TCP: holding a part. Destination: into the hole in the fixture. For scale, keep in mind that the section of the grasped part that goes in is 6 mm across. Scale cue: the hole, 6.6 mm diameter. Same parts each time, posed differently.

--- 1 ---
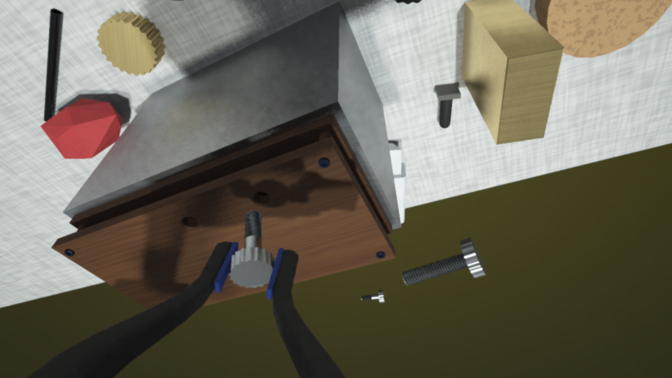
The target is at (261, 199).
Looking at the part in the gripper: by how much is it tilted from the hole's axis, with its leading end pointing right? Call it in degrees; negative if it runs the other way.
-8

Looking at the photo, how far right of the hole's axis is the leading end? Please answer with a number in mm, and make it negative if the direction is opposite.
-1.4

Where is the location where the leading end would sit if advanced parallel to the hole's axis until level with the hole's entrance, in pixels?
(257, 200)

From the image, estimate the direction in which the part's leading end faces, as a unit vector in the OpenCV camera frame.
[-0.15, -0.65, 0.74]

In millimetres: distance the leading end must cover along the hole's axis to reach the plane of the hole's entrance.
8.4 mm

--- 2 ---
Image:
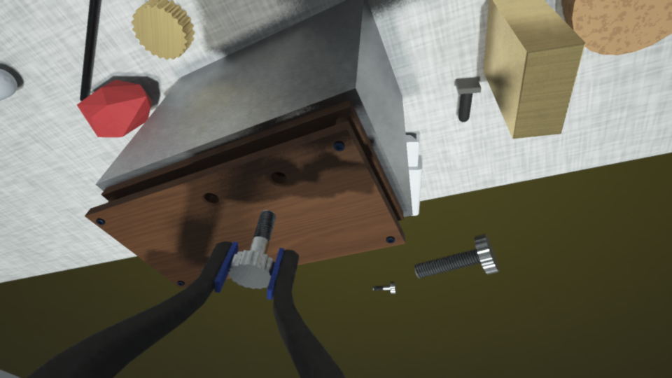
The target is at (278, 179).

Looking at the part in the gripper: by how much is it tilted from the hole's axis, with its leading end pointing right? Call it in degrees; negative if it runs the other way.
0

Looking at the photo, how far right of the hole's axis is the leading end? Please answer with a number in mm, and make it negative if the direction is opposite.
0.0

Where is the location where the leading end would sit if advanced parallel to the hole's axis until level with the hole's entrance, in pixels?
(278, 179)

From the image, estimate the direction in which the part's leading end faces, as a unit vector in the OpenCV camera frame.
[0.08, -0.70, 0.71]

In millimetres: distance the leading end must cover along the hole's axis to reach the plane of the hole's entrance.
19.7 mm

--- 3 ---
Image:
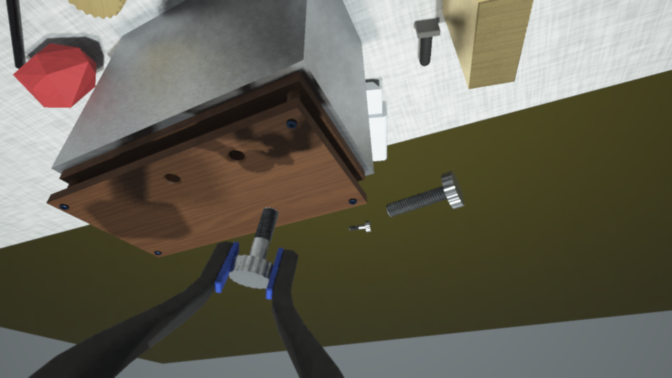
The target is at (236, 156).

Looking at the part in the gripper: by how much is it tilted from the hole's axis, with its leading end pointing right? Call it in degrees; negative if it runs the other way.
10

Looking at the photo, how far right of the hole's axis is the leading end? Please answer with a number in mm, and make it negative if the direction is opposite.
15.8

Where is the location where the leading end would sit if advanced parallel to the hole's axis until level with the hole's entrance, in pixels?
(276, 153)

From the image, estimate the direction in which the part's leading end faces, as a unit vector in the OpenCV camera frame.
[0.15, -0.80, 0.58]

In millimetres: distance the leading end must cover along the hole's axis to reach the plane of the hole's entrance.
28.0 mm

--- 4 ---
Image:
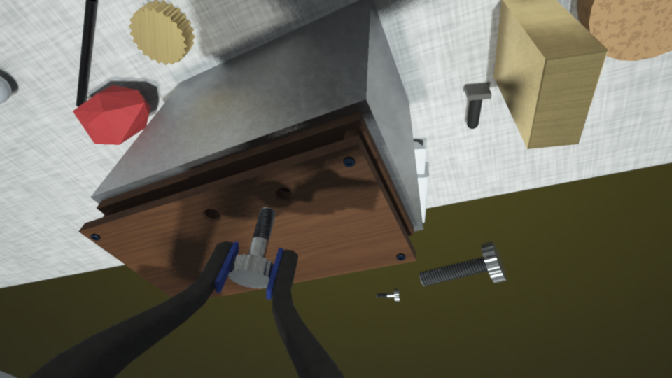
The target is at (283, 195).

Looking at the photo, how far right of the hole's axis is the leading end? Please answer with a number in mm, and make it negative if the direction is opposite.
-4.0

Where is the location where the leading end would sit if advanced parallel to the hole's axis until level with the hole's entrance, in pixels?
(273, 193)

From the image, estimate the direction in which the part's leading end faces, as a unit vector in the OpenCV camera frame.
[0.10, -0.79, 0.60]

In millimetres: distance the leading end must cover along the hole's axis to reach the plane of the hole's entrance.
9.5 mm

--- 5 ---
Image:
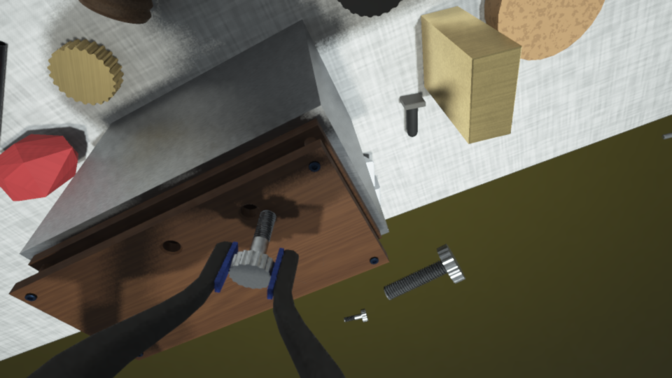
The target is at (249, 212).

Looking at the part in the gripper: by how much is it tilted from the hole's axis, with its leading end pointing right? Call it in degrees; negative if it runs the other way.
11

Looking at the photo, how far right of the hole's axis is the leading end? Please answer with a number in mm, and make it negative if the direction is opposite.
6.9

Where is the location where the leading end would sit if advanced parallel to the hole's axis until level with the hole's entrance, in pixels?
(268, 212)

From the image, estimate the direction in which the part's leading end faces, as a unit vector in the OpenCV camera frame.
[0.08, -0.70, 0.71]

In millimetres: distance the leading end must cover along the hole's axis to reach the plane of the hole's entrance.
1.1 mm
